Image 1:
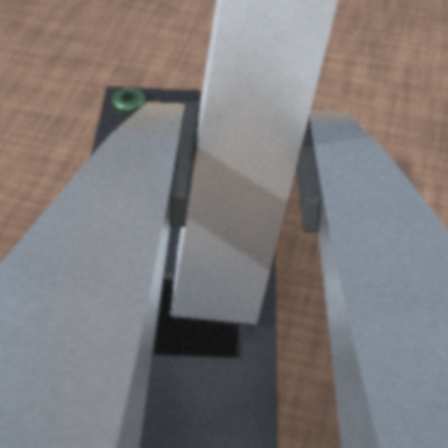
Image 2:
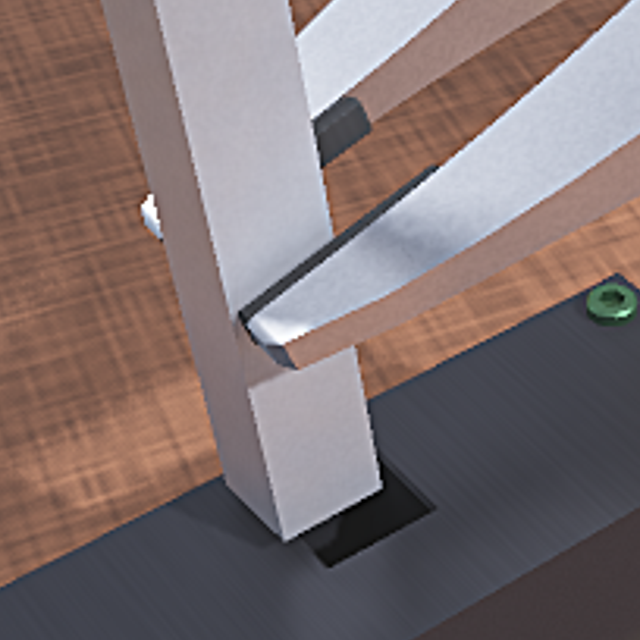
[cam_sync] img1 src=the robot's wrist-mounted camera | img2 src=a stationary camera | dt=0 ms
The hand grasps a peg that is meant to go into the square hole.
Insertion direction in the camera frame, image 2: [-0.01, 0.72, 0.69]
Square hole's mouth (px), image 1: [195, 313]
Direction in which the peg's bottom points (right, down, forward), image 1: [-0.16, 0.80, 0.57]
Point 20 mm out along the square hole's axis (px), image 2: [331, 375]
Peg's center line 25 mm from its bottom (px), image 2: [265, 317]

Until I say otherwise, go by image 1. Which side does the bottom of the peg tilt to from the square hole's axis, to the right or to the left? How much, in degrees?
6° left
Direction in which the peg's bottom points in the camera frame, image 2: [0.06, 0.77, 0.64]
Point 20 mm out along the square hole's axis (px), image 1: [197, 228]

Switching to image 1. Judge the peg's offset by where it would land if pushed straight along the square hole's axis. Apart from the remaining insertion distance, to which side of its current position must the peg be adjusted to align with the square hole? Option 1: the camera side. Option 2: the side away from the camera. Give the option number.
1
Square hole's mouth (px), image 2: [346, 500]
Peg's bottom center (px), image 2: [304, 488]

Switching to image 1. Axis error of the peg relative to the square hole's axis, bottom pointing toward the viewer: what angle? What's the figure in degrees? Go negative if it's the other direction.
1
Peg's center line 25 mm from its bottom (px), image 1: [237, 175]
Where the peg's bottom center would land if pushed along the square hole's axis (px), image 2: [306, 501]
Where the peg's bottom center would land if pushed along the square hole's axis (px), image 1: [215, 294]
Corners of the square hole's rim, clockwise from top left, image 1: [155, 275], [241, 278], [240, 355], [145, 352]
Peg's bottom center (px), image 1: [215, 286]
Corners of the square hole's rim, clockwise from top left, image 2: [261, 493], [364, 440], [432, 507], [328, 565]

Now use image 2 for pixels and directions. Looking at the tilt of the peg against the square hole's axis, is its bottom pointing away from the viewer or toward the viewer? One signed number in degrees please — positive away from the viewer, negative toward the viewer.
-5

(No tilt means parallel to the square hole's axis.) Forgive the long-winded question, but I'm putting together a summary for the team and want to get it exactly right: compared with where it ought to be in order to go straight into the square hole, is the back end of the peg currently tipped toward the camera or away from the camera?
Away
